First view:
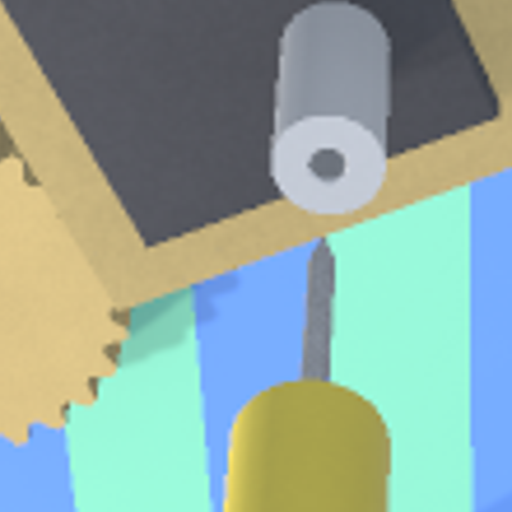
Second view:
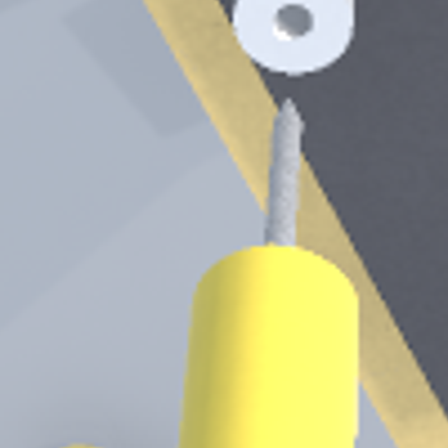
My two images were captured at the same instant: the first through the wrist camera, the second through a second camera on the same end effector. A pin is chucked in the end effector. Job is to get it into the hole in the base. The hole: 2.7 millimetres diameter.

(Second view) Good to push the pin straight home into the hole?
Yes. It's lined up and straight, so guide it straight in.
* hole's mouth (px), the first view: [328, 165]
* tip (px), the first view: [323, 237]
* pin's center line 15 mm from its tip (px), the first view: [315, 361]
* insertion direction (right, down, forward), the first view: [0.00, -0.72, 0.70]
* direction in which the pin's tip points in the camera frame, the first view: [0.00, -0.72, 0.69]
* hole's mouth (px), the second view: [293, 22]
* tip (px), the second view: [288, 99]
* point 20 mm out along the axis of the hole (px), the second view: [282, 186]
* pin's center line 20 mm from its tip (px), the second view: [277, 273]
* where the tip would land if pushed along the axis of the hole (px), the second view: [293, 22]
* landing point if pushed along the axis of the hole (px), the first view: [328, 165]
